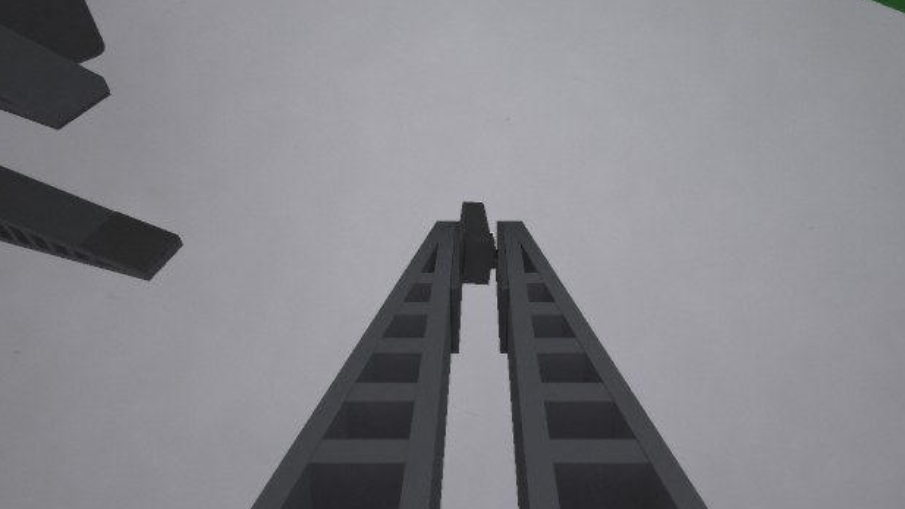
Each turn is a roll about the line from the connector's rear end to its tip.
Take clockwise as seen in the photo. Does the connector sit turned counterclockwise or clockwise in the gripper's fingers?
clockwise
